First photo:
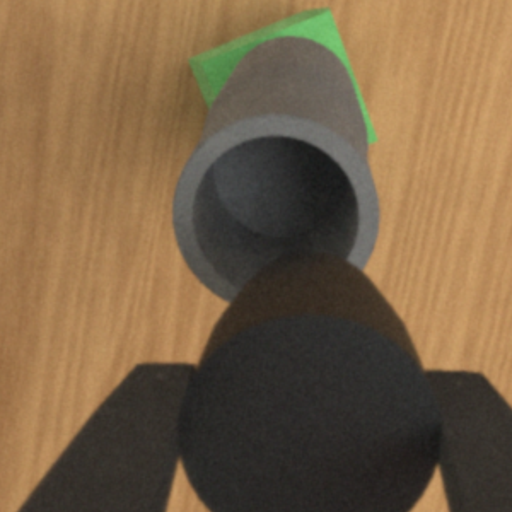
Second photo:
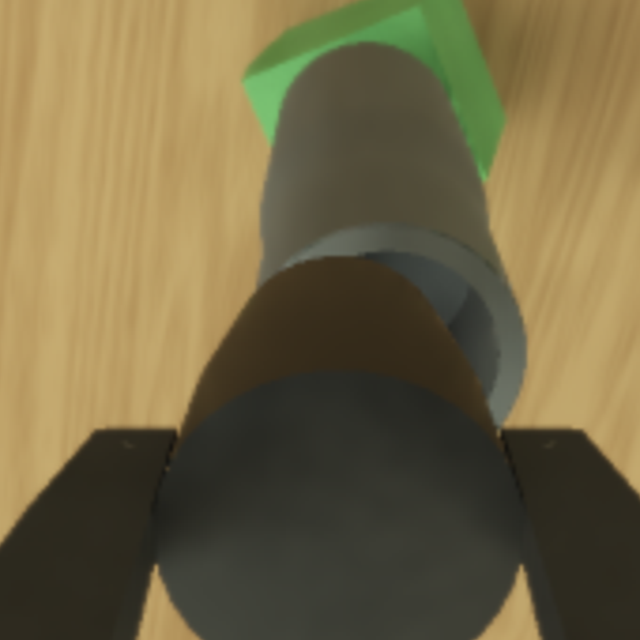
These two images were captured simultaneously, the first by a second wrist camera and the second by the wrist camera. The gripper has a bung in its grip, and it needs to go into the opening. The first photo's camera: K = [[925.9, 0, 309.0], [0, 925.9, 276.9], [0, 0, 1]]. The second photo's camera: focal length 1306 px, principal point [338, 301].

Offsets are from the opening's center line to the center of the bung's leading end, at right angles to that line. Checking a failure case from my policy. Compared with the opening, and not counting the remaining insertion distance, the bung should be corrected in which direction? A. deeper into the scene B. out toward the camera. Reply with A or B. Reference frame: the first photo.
B

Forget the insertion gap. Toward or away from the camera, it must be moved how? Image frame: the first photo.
Toward the camera

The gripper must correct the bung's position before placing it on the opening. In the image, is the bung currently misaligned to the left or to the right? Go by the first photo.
To the right

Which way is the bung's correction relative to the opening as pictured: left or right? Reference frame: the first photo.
Left

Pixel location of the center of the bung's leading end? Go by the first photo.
[310, 325]

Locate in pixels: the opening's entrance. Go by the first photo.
[275, 218]

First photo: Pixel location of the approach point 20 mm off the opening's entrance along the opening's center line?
[270, 258]

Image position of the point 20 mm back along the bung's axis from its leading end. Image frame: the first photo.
[309, 386]

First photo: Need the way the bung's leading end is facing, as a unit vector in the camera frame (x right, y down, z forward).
[0.00, -0.31, 0.95]

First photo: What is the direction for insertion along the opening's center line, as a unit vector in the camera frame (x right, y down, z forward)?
[0.00, -0.33, 0.94]

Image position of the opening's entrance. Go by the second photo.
[386, 358]

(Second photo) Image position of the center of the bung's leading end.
[337, 357]

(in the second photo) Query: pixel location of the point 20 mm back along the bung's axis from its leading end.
[338, 456]

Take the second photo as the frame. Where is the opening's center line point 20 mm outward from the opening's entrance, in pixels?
[393, 435]

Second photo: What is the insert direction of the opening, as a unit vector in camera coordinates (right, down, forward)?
[0.00, -0.34, 0.94]

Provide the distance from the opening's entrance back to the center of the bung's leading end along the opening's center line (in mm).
21 mm

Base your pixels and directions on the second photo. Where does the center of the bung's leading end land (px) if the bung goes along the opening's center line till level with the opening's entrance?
[337, 285]

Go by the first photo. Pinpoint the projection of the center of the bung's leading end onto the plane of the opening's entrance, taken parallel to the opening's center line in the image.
[310, 273]

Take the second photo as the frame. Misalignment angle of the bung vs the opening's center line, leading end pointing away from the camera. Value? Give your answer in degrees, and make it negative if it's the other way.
-1

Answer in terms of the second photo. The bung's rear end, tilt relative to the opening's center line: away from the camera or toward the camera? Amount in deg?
away, 1 degree
